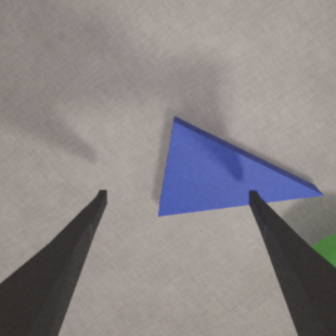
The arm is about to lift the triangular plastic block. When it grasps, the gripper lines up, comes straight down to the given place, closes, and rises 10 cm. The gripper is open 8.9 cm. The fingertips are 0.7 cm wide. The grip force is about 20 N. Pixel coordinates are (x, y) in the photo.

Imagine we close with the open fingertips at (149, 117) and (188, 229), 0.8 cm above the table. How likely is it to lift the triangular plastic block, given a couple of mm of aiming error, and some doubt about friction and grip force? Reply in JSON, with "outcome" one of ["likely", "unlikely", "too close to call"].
{"outcome": "too close to call"}
